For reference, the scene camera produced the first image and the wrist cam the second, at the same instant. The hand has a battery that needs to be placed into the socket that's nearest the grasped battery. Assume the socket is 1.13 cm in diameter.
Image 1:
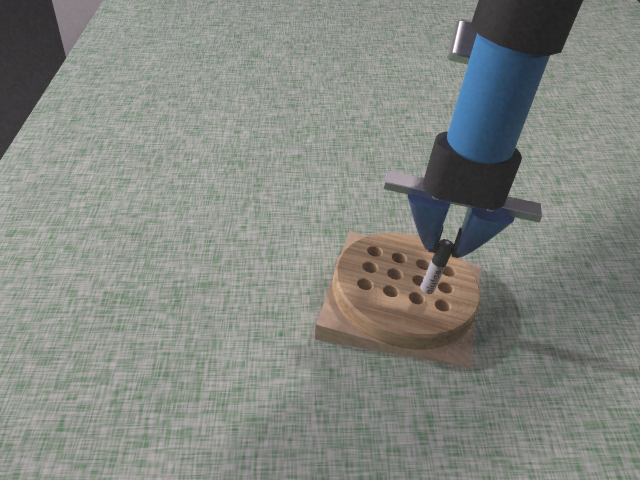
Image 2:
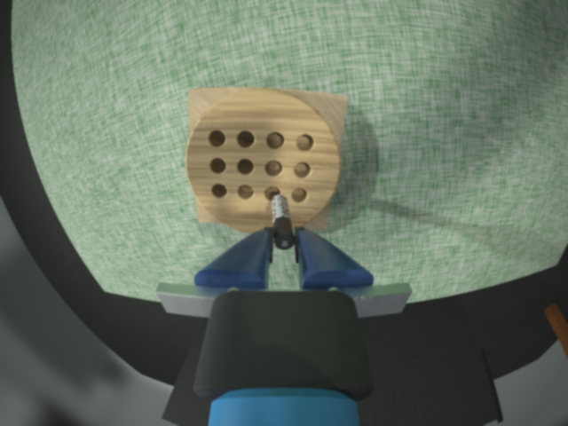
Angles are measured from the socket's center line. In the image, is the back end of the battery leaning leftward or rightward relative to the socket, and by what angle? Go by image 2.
Rightward, 4°
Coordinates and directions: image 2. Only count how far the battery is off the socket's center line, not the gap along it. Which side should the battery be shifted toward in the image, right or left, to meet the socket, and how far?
Left, 5.1 mm
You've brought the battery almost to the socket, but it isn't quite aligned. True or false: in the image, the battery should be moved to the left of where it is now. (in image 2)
True
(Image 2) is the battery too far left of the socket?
no
